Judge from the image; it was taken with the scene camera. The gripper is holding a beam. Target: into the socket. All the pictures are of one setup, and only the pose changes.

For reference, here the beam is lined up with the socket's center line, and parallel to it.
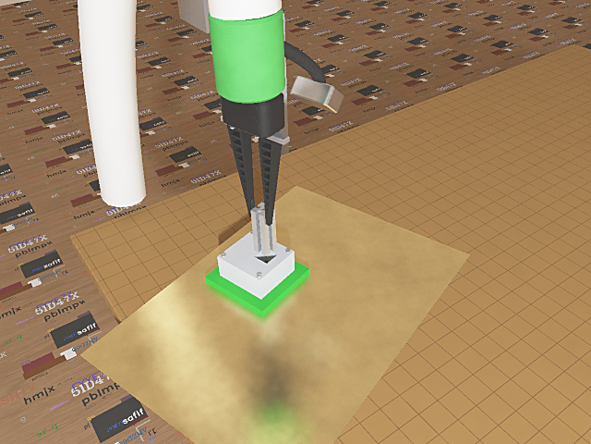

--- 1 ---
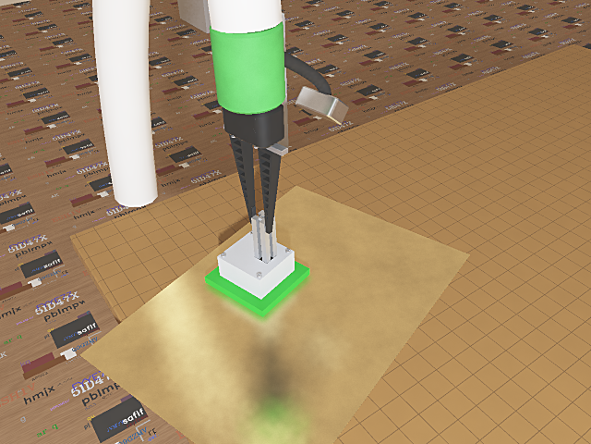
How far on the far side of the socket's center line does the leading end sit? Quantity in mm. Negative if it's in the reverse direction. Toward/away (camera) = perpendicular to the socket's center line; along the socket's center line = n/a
0
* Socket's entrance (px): (265, 255)
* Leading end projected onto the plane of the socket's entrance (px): (266, 255)
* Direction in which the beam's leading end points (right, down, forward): [0.03, 0.78, 0.62]
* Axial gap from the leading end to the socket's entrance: 0 mm

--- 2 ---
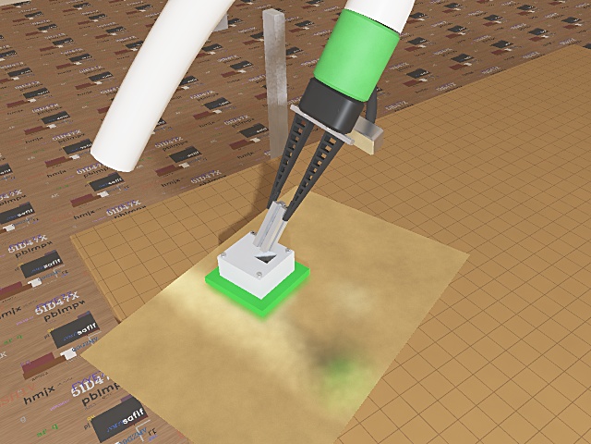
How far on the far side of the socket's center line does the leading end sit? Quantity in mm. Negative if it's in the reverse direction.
2
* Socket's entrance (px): (265, 255)
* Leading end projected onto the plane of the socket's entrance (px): (263, 255)
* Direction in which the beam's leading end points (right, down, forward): [-0.43, 0.84, 0.33]
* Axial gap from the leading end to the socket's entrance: 12 mm

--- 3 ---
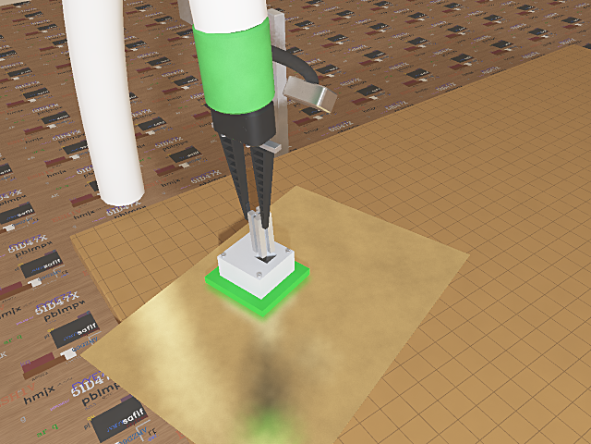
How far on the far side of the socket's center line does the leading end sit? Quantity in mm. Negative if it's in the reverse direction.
-1
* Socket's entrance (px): (265, 255)
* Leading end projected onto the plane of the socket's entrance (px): (264, 256)
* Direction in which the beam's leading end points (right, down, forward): [0.06, 0.74, 0.67]
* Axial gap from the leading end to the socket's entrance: 10 mm

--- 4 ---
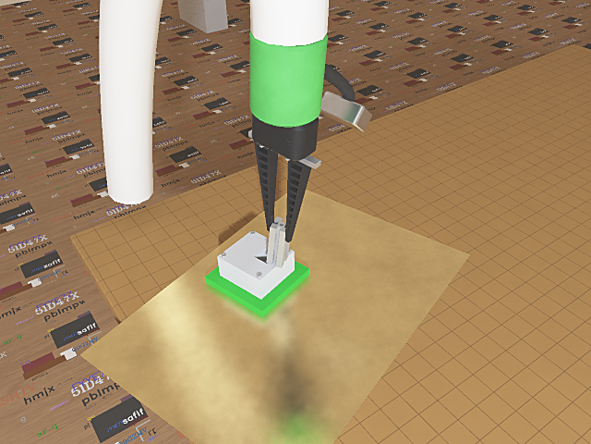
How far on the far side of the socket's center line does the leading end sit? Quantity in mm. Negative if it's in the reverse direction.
-13
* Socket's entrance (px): (265, 255)
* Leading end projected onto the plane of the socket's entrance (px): (277, 261)
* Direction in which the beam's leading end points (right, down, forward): [-0.10, 0.71, 0.69]
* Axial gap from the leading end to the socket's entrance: 3 mm

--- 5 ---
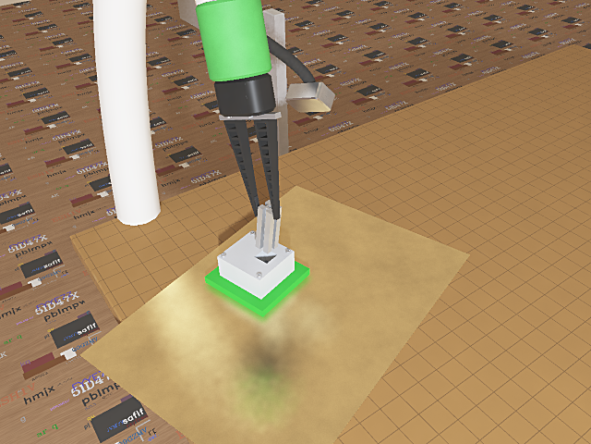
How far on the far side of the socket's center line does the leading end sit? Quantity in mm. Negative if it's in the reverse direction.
4
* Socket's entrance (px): (265, 255)
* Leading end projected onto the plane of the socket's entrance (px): (267, 253)
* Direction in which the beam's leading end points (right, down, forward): [-0.09, 0.78, 0.62]
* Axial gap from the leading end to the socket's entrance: 12 mm

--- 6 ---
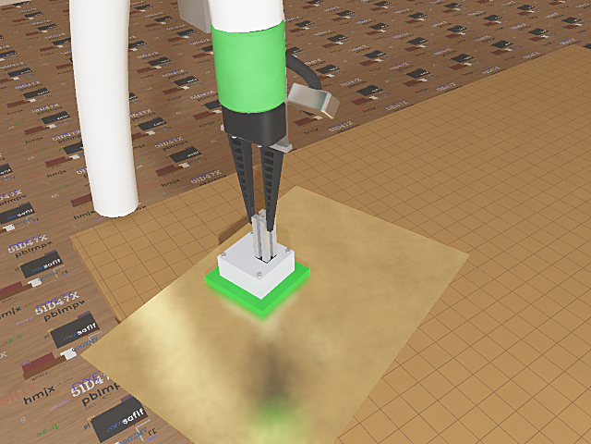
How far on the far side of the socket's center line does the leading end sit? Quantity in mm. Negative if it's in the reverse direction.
0
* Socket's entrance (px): (265, 255)
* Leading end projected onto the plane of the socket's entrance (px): (266, 255)
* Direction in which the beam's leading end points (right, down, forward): [0.02, 0.78, 0.62]
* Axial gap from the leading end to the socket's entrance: 2 mm

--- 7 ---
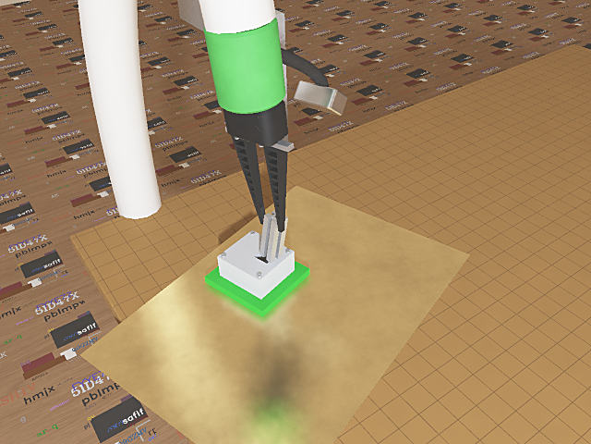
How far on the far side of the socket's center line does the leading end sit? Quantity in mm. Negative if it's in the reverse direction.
-3
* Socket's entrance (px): (265, 255)
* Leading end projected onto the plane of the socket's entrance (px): (270, 256)
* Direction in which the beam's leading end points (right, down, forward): [-0.13, 0.78, 0.61]
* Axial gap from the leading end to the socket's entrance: 3 mm
